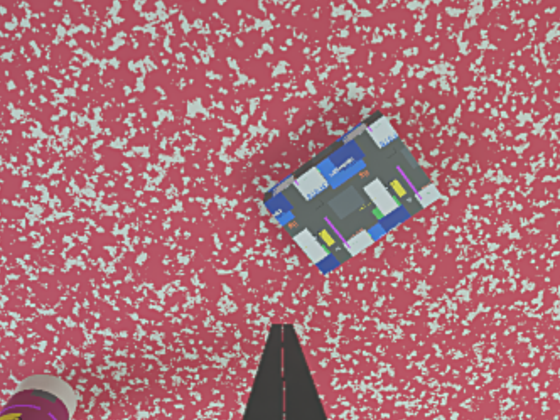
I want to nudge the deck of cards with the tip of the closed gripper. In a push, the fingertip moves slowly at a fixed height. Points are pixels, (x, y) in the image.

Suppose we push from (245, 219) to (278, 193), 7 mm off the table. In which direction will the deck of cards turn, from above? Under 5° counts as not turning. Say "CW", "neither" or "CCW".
CW
